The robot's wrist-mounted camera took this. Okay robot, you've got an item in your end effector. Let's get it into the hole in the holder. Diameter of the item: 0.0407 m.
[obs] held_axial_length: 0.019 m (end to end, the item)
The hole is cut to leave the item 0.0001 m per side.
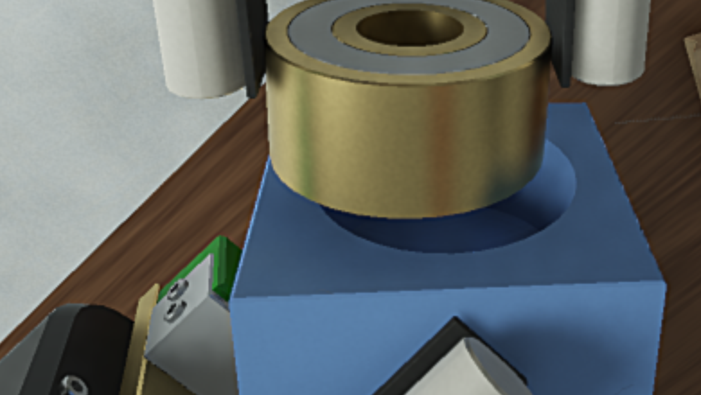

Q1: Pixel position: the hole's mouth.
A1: (445, 174)
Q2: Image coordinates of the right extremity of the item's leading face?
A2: (542, 145)
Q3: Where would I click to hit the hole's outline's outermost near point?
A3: (449, 253)
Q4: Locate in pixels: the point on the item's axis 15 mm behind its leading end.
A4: (409, 51)
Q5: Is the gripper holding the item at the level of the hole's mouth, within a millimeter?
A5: No
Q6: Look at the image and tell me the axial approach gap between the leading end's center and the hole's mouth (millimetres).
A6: 7.1 mm
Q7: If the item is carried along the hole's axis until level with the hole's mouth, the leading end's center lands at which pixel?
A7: (409, 184)
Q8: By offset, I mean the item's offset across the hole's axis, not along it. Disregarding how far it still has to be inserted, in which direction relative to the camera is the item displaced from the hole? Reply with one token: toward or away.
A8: toward
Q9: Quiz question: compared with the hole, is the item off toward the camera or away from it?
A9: Toward it
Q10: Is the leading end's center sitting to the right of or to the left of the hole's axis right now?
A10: Left
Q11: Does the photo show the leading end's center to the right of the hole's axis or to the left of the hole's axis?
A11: Left
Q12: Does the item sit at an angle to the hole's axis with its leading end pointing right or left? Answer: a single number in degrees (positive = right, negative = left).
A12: -1
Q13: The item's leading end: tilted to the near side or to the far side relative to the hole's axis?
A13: Near side
